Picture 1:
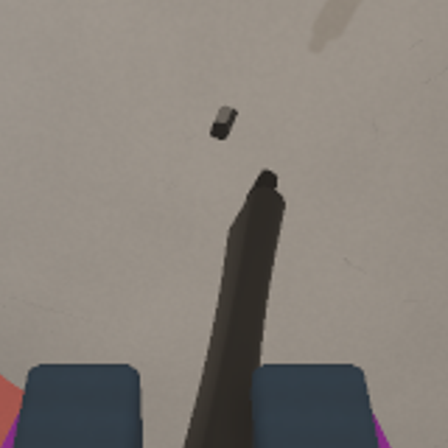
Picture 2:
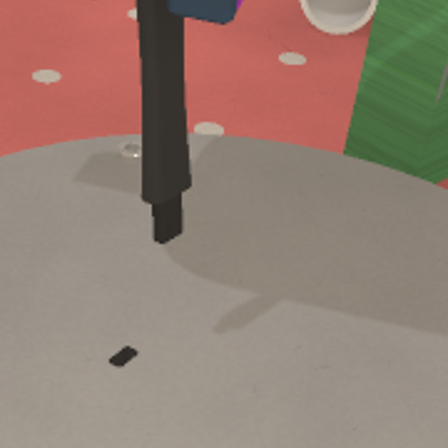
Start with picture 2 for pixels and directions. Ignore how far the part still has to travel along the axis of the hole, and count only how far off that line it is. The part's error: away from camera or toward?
Away from the camera.

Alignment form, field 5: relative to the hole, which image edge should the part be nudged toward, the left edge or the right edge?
Left edge

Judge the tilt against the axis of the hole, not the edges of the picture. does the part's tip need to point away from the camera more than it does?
yes

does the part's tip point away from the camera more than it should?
no

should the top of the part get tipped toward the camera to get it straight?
yes

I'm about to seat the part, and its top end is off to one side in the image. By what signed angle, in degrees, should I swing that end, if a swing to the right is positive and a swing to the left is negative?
7°

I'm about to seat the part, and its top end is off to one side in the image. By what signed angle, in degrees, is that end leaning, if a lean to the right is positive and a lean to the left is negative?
-7°
